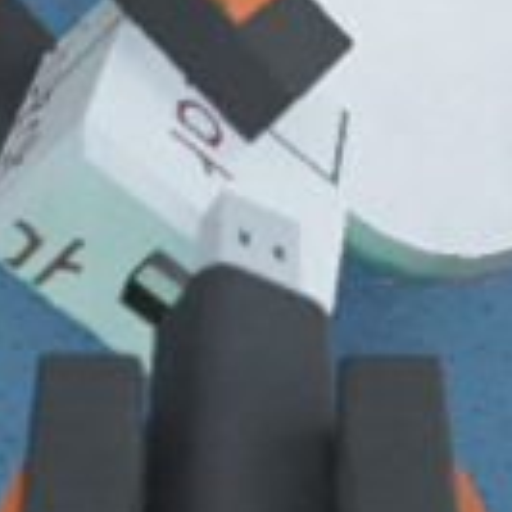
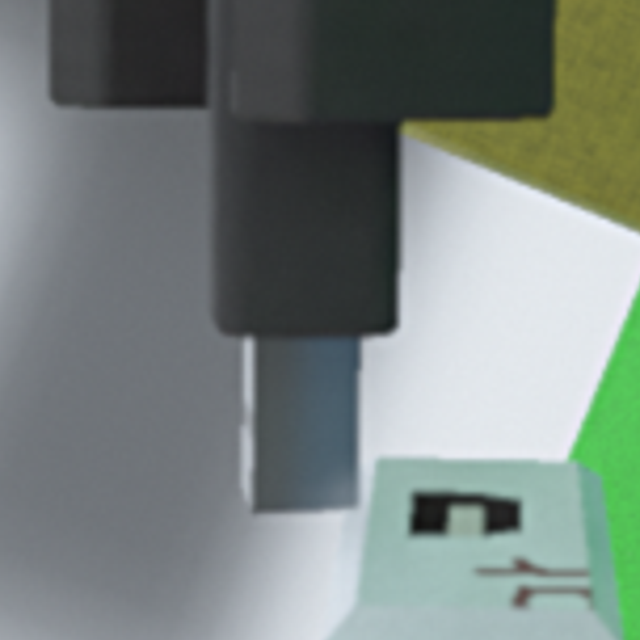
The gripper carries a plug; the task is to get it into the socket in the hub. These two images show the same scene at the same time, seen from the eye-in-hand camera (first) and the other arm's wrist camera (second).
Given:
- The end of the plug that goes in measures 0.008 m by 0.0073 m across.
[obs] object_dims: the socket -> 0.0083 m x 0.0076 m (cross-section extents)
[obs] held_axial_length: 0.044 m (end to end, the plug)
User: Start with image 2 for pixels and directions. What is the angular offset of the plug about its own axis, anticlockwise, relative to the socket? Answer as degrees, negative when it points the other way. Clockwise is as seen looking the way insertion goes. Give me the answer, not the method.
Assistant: 10
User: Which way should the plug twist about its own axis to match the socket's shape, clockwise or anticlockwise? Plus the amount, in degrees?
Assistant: Clockwise, 10°
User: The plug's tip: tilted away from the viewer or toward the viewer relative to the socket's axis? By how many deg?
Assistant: Toward, 9°
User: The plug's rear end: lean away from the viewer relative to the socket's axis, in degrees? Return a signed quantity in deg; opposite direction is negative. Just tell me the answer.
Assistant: 9
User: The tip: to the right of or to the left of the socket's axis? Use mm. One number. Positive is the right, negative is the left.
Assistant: -11.2
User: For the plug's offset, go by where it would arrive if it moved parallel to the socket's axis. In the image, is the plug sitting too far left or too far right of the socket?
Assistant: Left
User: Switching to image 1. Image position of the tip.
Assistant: (241, 230)
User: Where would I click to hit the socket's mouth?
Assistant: (166, 296)
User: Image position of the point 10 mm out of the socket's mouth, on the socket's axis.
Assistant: (148, 364)
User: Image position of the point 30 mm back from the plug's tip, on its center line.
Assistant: (239, 485)
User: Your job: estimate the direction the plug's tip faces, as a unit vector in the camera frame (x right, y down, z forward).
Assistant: [-0.01, -0.54, 0.84]
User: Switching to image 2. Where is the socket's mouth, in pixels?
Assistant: (465, 514)
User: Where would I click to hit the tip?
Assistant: (300, 501)
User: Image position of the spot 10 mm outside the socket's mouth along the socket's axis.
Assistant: (468, 374)
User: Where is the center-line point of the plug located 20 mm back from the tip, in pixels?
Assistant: (303, 207)
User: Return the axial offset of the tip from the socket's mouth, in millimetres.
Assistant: 0.7 mm
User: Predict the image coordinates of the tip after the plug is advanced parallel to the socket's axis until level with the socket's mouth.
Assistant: (300, 511)
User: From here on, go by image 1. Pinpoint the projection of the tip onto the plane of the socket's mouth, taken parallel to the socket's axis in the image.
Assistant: (242, 225)
